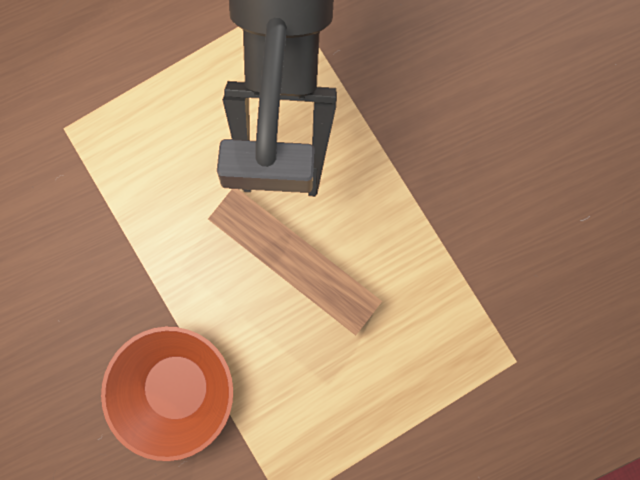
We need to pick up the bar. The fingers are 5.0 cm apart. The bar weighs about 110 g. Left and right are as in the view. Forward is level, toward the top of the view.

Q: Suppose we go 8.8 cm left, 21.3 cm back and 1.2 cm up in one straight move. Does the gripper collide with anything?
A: No
